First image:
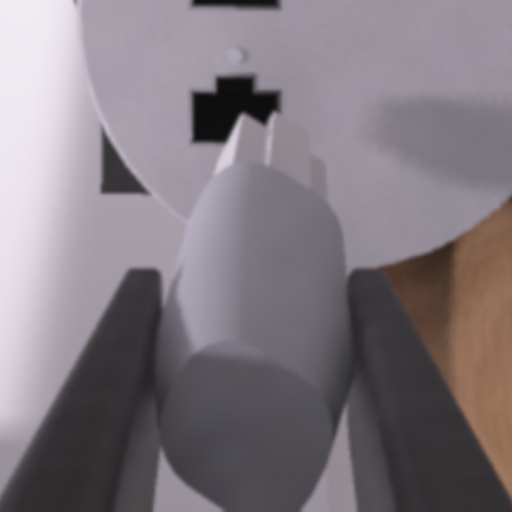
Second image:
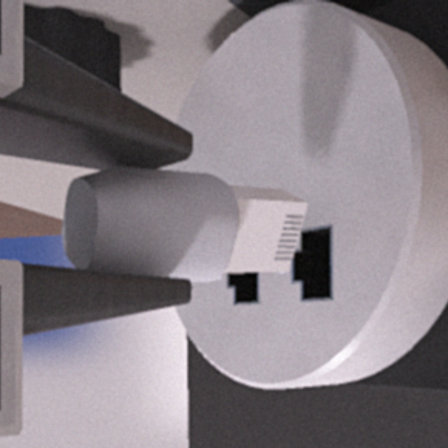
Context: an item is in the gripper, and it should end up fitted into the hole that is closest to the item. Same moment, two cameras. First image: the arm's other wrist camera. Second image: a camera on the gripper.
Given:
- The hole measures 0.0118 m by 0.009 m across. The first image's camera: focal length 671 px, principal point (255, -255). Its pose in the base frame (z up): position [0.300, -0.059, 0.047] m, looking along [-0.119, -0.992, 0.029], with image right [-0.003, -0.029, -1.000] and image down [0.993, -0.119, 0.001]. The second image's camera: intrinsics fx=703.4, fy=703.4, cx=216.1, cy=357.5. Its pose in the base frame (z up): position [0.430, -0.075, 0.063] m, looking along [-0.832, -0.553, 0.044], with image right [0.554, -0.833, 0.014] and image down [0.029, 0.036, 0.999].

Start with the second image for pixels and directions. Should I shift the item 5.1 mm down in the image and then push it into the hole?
Not yet. Tilt the item's tail end 3.0° up in the image and 2.8° toward the camera, pivoting on its tip. Roll it 27.8° counterclockwise, as seen from its tail end. Then make that move, and slide it straight in.
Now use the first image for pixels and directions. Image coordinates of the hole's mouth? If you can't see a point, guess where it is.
(234, 117)
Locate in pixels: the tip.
(271, 161)
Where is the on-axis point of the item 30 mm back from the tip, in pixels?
(252, 357)
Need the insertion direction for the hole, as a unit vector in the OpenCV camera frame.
[0.03, 0.04, 1.00]
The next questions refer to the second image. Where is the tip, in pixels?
(286, 230)
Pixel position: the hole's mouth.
(316, 264)
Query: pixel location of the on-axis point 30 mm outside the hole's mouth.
(171, 255)
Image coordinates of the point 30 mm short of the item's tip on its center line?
(122, 225)
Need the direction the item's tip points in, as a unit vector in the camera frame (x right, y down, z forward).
[0.82, -0.08, 0.57]
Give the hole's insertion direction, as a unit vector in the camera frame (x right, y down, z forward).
[0.78, -0.04, 0.62]
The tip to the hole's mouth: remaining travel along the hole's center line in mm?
8.0 mm
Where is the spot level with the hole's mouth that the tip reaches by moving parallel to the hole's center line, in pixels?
(320, 233)
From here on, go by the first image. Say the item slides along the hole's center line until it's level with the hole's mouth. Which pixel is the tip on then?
(271, 126)
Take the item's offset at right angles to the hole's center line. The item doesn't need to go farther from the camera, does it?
No, it doesn't.
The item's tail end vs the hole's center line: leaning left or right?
left
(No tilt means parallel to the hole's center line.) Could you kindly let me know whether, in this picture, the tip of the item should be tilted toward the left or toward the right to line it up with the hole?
The tip should be tilted toward the left.
